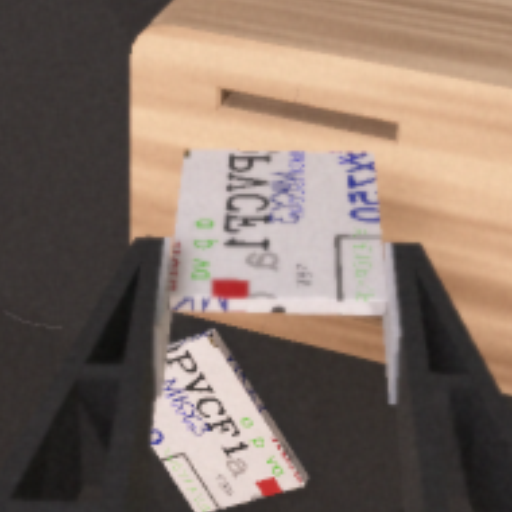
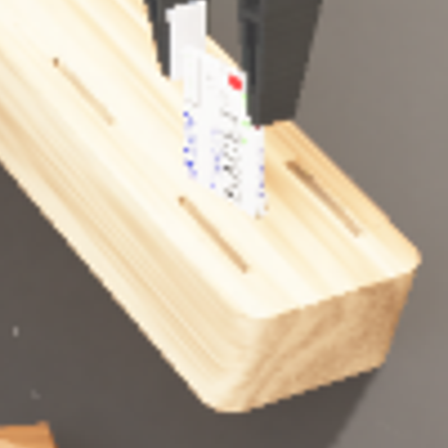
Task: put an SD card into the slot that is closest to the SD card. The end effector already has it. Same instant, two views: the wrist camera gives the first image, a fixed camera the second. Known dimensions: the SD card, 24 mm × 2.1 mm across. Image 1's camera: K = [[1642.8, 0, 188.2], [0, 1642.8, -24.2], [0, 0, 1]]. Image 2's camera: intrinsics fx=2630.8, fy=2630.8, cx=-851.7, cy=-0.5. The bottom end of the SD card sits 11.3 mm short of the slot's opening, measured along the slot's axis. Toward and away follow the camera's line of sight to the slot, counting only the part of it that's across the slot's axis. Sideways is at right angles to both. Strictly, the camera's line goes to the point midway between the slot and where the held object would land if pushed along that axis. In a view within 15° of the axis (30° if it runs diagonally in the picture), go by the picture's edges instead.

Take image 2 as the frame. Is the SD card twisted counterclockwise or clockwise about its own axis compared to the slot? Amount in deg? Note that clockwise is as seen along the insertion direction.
Counterclockwise, 1°
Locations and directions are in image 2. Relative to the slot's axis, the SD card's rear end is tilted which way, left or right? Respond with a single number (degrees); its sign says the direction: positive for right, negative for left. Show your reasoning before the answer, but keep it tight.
Leading end at (224, 196)
30 mm back along its center line: (222, 73)
If it were straight, that would be at (251, 96)
The difference has a component of 34.1 px left
At about 5.06 px/mm, that's 34.1 / 5.06 = 6.7 mm
Its rear end leans asin(6.7 / 30) = 13° that way, so its leading end points right
Answer: -13
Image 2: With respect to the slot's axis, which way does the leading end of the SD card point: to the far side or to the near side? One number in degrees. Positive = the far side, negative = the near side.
-13
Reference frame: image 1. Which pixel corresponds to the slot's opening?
(306, 116)
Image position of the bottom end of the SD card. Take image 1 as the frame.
(278, 157)
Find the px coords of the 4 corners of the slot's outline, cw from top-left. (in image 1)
(219, 90), (396, 125), (394, 143), (219, 107)
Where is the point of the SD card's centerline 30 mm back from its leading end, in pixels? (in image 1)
(276, 295)
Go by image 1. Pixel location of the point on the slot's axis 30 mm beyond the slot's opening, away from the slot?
(227, 231)
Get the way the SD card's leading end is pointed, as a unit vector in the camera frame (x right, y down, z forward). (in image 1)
[0.06, -0.41, 0.91]
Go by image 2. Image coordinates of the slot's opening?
(214, 232)
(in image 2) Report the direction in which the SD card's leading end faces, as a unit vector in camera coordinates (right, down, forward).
[0.17, 0.90, 0.39]
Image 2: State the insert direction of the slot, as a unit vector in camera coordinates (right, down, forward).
[0.07, 0.75, 0.65]
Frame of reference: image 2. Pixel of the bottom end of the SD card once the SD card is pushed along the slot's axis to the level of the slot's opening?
(214, 232)
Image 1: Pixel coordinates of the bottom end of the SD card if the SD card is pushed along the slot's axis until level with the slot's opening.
(306, 116)
